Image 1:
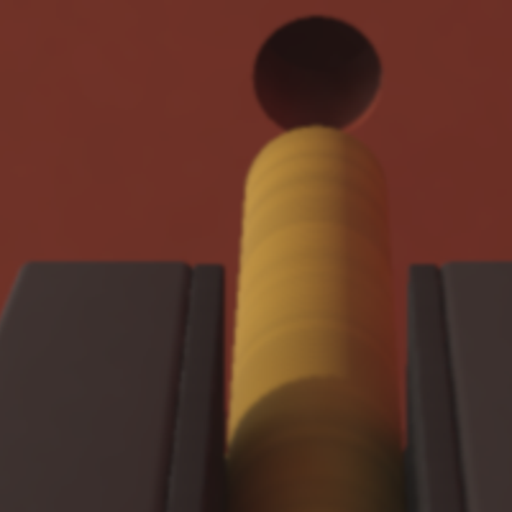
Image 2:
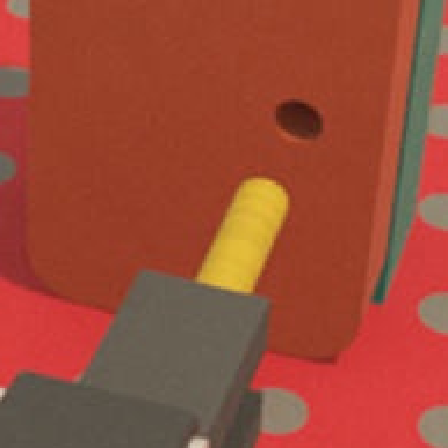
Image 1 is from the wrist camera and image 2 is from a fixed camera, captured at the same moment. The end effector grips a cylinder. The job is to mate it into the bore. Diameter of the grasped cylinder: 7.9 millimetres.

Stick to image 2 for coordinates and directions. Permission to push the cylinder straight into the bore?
Yes. It's lined up and straight, so push it straight in.
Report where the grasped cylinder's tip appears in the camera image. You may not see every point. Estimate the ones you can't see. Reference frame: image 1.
[316, 190]
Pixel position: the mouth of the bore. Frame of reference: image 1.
[317, 77]
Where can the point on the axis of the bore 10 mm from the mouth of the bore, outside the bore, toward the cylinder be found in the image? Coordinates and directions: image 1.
[317, 129]
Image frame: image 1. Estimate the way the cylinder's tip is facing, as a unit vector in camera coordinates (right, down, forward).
[-0.09, -0.34, 0.94]
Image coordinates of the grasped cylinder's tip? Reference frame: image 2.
[263, 198]
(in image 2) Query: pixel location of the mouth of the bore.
[297, 121]
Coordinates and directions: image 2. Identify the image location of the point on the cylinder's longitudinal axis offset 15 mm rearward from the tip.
[236, 258]
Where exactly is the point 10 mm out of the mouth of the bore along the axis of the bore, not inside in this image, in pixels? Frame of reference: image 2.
[281, 157]
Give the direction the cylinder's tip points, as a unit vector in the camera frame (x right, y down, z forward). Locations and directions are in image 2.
[0.34, -0.54, 0.77]
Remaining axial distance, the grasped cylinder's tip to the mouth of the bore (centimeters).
2.07 cm
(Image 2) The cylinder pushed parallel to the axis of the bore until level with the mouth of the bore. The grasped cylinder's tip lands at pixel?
[298, 121]
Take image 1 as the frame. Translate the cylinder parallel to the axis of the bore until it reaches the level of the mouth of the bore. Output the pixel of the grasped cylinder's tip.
[317, 77]
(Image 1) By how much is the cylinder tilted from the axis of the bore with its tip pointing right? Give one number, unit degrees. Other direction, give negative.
0
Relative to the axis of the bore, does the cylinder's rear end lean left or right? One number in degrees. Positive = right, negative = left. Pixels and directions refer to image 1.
0
